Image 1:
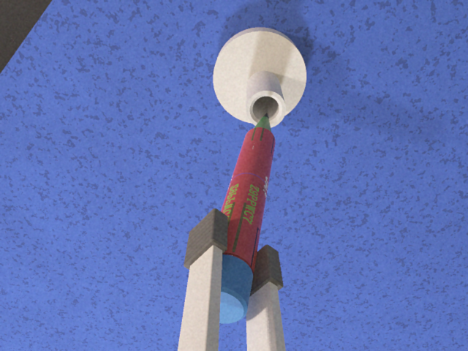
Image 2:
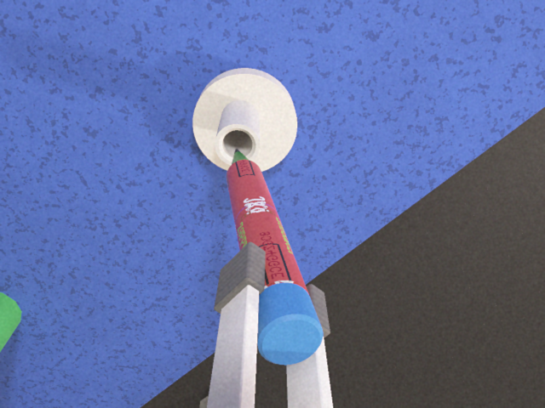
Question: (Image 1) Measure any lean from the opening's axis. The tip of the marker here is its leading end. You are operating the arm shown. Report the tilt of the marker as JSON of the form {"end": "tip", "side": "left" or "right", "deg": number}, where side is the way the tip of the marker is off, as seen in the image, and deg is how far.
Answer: {"end": "tip", "side": "right", "deg": 8}
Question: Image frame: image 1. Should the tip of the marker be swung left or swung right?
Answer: It should be swung left.
